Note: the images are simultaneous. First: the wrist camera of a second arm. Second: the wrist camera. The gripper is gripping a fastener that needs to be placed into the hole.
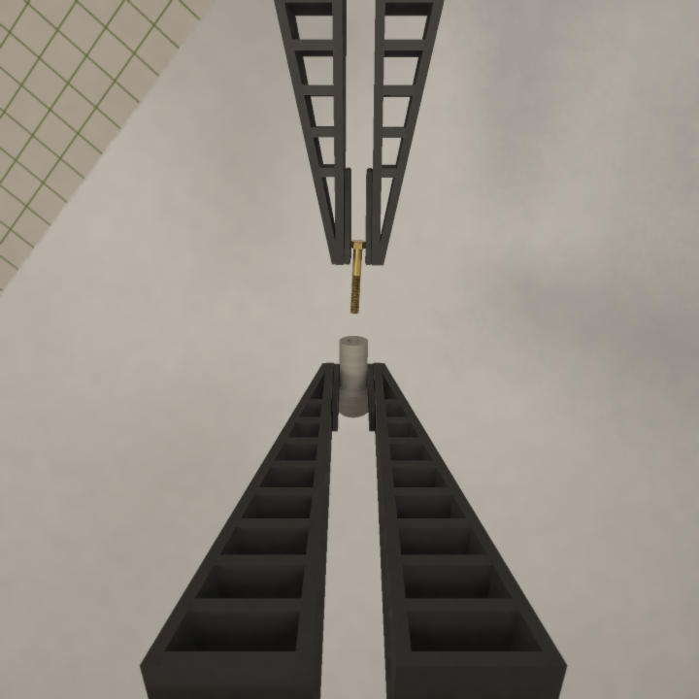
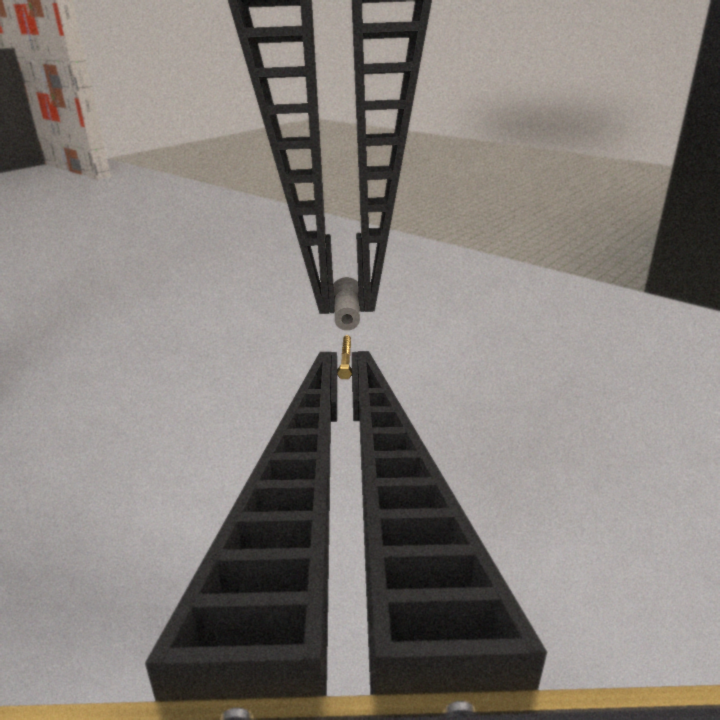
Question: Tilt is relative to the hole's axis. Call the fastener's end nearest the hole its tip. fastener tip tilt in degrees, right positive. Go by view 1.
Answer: -2.6
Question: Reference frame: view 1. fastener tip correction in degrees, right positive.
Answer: 2.6
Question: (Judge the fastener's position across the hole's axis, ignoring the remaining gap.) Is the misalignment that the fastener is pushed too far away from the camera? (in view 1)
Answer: Yes
